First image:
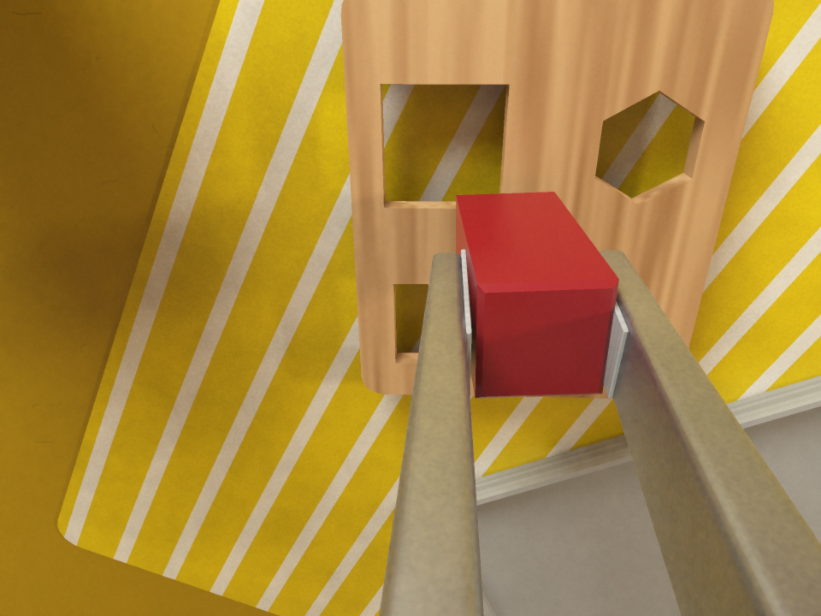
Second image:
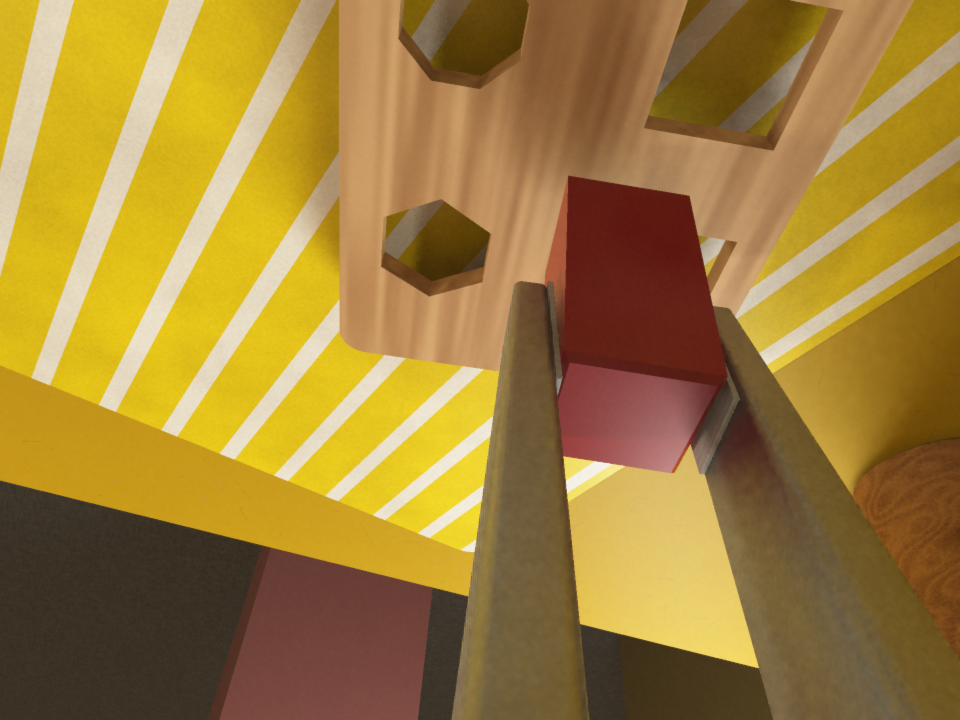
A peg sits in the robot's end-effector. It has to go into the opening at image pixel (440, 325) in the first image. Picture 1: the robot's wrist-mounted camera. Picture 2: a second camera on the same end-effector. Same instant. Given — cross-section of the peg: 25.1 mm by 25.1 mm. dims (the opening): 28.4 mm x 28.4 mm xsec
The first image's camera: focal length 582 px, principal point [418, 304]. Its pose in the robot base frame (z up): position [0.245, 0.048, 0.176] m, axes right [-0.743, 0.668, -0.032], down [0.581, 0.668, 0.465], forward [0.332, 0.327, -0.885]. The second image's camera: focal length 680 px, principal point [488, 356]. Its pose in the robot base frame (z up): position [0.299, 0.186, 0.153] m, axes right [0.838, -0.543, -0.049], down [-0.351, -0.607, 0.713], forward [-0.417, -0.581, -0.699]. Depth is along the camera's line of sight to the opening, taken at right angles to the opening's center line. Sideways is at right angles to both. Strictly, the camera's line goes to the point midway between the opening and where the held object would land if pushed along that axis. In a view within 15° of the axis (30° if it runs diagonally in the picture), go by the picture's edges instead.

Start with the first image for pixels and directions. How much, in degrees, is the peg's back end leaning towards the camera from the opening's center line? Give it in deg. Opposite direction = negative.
-1

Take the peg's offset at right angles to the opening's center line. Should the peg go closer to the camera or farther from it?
Farther

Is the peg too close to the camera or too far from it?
Too close

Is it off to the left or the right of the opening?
right

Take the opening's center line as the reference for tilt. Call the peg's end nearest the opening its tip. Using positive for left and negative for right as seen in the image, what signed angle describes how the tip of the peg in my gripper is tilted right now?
3°

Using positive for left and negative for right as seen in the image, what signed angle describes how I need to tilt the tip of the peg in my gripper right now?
-3°

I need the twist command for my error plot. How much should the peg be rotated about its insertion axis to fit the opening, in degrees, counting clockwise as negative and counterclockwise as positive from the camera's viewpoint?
-2°

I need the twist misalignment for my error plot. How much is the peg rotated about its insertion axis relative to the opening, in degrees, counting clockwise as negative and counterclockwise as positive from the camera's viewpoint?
2°
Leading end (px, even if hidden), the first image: [502, 237]
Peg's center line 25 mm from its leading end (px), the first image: [518, 278]
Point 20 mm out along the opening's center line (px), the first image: [440, 361]
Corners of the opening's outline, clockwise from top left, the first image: [393, 283], [488, 285], [483, 364], [395, 363]
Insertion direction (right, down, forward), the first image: [0.03, -0.47, 0.88]
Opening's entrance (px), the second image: [737, 73]
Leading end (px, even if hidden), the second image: [613, 233]
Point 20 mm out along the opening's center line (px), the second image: [760, 121]
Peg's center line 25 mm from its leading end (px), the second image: [617, 307]
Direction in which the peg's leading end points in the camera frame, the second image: [0.10, -0.70, 0.71]
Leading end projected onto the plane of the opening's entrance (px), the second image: [609, 204]
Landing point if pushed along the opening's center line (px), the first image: [498, 223]

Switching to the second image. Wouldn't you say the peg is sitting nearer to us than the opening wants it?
No

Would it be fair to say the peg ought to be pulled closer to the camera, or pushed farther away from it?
pulled
